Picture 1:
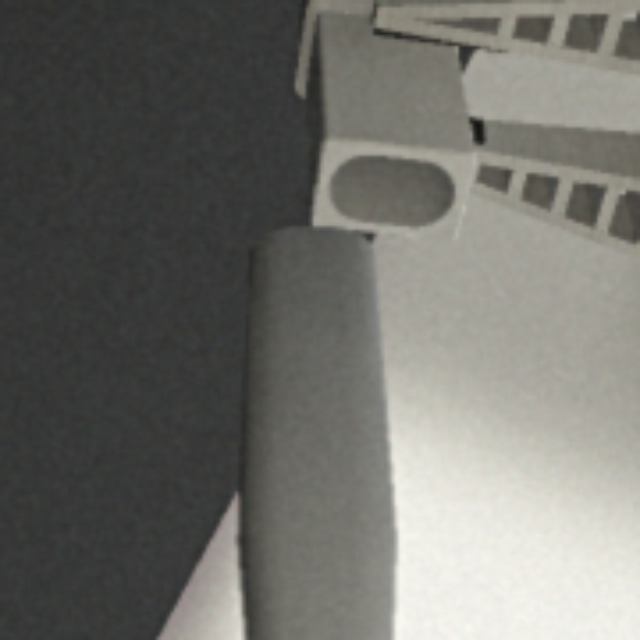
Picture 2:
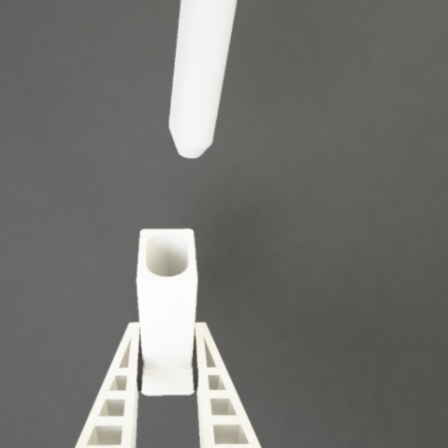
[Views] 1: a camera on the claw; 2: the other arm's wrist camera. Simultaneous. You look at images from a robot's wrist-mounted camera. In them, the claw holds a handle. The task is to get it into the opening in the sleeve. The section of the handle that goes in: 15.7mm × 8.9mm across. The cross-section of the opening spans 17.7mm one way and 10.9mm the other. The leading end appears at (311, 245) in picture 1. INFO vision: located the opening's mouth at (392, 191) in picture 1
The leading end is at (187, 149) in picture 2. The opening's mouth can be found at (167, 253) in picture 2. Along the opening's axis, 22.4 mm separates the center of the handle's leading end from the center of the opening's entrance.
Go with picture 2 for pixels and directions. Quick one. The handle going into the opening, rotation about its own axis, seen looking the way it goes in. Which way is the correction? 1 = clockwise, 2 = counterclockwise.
1

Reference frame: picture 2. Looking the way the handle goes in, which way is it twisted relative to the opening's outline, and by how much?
Counterclockwise, 9°

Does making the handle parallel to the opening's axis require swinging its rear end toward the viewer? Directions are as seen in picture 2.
yes

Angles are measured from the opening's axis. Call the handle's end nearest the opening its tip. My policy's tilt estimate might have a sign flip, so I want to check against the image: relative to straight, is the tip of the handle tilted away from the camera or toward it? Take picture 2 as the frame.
The tip is tilted toward the camera.

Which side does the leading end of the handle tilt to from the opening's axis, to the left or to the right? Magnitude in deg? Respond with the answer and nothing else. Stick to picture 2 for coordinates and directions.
left, 6°

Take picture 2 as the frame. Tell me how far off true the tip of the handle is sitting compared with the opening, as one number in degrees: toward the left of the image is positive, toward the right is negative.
6°

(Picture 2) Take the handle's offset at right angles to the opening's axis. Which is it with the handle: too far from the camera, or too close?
Too far from the camera, 13 mm.

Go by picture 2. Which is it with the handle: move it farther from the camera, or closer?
Move it closer to the camera, 13 mm.

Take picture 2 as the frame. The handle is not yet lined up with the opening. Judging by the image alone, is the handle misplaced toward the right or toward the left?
Toward the right

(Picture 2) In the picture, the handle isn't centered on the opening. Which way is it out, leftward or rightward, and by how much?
Rightward, 5 mm
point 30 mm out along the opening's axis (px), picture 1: (406, 325)
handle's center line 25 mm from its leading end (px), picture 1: (313, 354)
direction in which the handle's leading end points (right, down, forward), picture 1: [-0.02, -0.65, 0.76]
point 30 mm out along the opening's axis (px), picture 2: (166, 142)
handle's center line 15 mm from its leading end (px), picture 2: (196, 84)
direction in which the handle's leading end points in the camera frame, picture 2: [-0.10, 0.75, 0.66]
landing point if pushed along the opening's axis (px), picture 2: (185, 224)
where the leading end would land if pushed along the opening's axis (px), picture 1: (307, 149)

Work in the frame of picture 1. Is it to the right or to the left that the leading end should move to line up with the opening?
right

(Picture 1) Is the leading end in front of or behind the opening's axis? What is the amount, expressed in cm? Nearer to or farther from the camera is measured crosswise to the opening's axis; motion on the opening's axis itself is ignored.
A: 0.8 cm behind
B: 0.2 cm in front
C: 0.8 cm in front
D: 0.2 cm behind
C

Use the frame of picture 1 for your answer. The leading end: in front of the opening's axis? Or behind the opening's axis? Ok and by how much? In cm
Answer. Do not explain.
in front, 0.8 cm
